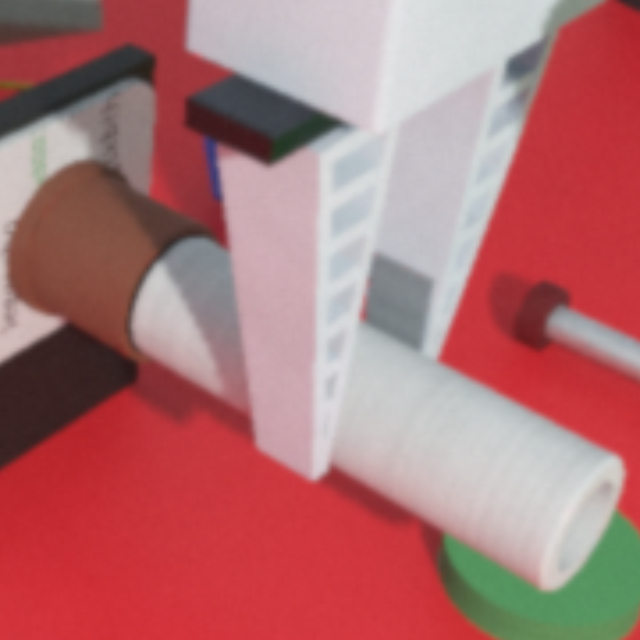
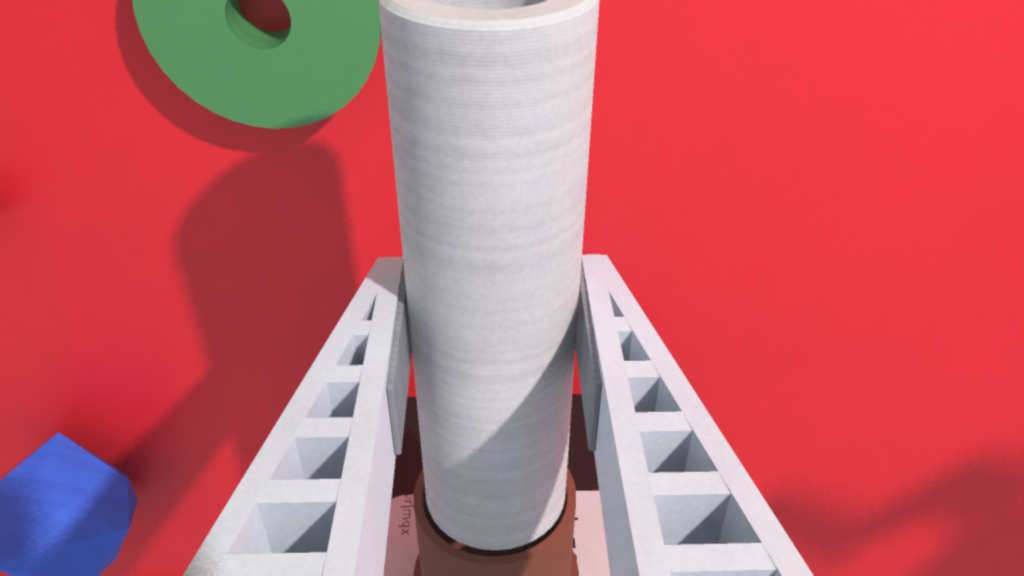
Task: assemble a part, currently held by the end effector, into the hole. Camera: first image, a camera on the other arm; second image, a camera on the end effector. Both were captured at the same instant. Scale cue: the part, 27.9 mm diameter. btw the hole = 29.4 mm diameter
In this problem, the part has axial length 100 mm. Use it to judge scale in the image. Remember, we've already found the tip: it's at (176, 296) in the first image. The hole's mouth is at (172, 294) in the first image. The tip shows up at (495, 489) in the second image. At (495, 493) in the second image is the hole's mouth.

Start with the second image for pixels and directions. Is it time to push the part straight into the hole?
Yes. It's lined up and straight, so slide it straight in.
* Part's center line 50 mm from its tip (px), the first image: (364, 402)
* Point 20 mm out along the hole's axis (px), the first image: (243, 334)
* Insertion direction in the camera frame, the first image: [-0.74, -0.41, 0.53]
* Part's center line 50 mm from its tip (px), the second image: (493, 294)
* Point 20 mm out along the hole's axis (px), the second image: (494, 425)
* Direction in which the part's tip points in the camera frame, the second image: [0.00, 0.79, 0.61]
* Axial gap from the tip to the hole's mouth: 1.2 mm
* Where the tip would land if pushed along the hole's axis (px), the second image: (495, 493)
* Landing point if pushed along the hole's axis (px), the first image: (171, 294)
